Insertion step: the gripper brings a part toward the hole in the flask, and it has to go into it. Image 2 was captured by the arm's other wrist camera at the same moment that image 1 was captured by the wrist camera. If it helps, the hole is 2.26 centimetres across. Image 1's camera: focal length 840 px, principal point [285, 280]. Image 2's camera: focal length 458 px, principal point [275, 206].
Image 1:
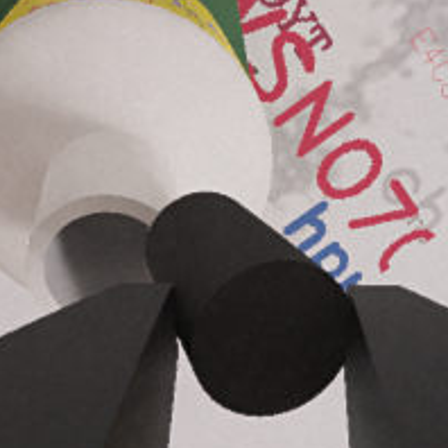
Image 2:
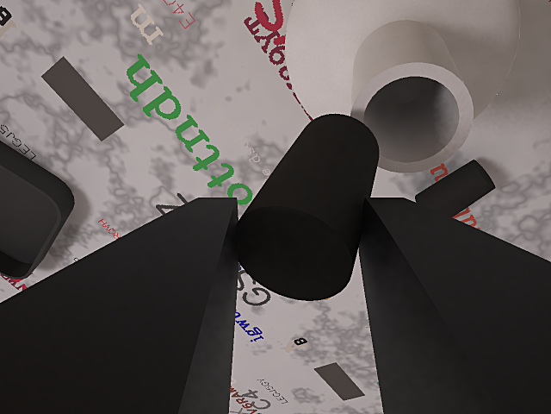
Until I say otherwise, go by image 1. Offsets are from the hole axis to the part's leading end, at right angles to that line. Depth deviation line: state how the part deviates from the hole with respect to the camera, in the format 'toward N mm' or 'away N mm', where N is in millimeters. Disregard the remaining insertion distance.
toward 6.1 mm

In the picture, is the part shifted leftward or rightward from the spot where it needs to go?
It's shifted rightward.

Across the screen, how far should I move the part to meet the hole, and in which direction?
16.7 mm to the left

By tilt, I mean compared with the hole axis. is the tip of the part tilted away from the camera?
yes

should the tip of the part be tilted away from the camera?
no

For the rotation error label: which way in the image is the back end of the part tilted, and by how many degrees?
Right, 10°

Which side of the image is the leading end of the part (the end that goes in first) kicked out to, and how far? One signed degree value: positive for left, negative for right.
10°

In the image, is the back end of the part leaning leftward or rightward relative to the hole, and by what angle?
Rightward, 10°
